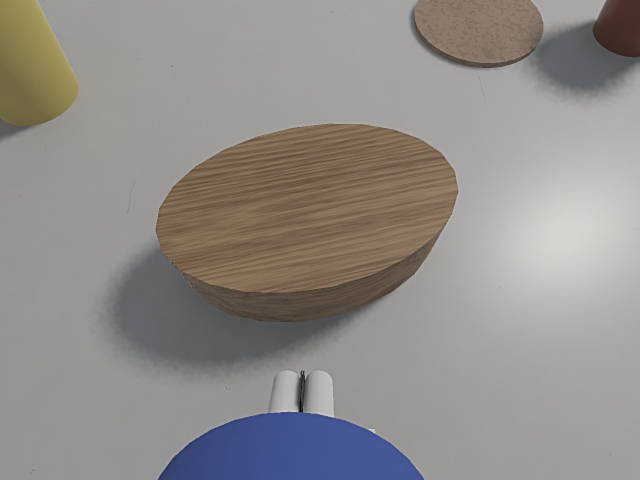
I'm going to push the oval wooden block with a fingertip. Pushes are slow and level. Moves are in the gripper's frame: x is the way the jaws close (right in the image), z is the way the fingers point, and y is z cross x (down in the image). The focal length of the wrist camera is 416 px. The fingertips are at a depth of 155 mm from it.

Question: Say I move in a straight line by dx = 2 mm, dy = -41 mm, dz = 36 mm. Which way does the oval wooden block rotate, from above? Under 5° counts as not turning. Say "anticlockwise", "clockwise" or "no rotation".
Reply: no rotation

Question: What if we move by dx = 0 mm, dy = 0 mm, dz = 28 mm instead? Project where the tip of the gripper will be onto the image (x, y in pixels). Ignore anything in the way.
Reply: (305, 350)

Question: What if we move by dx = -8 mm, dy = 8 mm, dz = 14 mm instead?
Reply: (285, 385)

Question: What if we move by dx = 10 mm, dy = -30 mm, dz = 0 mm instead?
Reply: (330, 315)

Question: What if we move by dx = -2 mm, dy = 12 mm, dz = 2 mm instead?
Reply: (299, 413)
